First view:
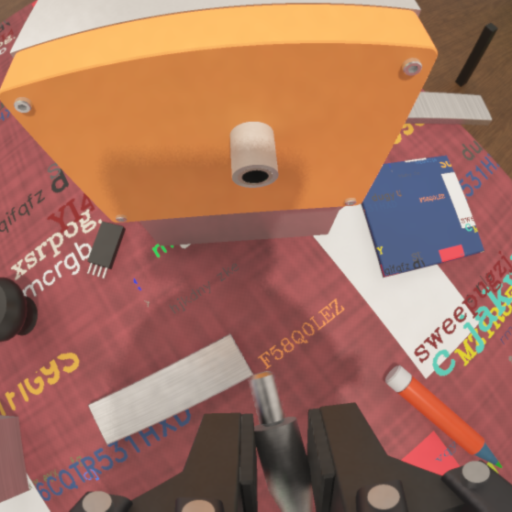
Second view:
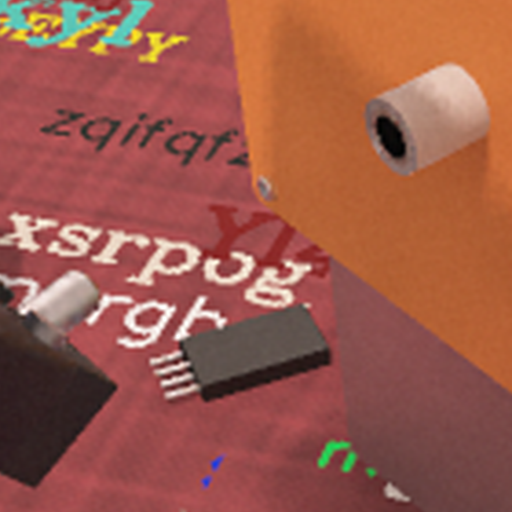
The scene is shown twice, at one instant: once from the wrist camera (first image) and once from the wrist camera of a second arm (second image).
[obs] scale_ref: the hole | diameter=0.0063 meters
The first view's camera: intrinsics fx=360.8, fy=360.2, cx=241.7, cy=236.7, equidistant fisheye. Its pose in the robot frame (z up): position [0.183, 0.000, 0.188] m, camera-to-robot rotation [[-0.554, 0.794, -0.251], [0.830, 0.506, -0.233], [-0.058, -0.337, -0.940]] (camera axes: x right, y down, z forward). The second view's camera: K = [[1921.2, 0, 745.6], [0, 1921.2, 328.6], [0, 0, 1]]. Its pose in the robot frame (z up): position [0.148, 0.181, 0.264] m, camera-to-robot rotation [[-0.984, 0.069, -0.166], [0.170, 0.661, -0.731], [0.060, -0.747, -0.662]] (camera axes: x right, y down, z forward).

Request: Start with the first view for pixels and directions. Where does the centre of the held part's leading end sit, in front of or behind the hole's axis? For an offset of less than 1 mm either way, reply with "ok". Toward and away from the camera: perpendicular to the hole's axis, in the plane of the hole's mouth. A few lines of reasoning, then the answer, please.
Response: The first view: tip at [260, 373], hole at [255, 176]
The second view: tip at [89, 286], hole at [390, 137]
Let g be the gap along the axis, d the offset away from the first view's camera, and s the offset to the right in the first view
s ≈ -1.8 mm
In the first view it looks 38.5 mm out along the axis: 0.87 g + 0.49 d + 0.01 s = 38.5
In the second view it looks 0.0 mm across the axis (down is positive): 0.75 d + 0.67 s = 0.0
Solving: g = 43.4 mm, d = 1.6 mm
So: Behind
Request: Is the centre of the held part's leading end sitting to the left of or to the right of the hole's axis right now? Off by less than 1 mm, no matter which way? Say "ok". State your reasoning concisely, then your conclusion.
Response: Tip at [260, 373], hole at [255, 176]
Gap along the axis ≈ 43.3 mm
Pushed straight in, it lands at [247, 180]
Its miss has a component of 7.5 px to the left
Scale that way ≈ 4.31 px/mm
Offset = 7.5 / 4.31 = 1.7 mm
So: Left
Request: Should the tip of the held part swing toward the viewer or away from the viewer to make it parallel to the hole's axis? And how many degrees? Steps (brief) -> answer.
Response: If it were straight, the held part would be seen about 92° from end-on
It's seen about 93° from end-on
Its rear end leans 93 - 92 = 1° away from the viewer, so its tip points toward the viewer
So: 1° away
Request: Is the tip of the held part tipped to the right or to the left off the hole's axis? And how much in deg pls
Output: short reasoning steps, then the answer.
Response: Tip at [260, 373]
30 mm back along its center line: [296, 503]
If it were straight, that would be at [267, 509]
The difference has a component of 28.8 px to the right
At about 4.89 px/mm, that's 28.8 / 4.89 = 5.9 mm
Its rear end leans asin(5.9 / 30) = 11° that way, so its tip points to the left
So: 11° left
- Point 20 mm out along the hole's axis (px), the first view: [261, 260]
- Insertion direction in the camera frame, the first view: [-0.05, -0.94, 0.34]
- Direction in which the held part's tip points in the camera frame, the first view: [-0.25, -0.91, 0.32]
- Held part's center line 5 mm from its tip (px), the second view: [56, 310]
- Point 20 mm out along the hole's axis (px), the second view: [262, 201]
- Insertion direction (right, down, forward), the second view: [0.69, -0.45, 0.57]
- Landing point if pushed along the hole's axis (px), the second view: [383, 140]
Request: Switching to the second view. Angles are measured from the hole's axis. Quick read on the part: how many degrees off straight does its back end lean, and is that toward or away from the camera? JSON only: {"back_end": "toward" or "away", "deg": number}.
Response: {"back_end": "toward", "deg": 8}
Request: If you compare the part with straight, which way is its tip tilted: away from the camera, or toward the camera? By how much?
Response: Away from the camera, 8 degrees
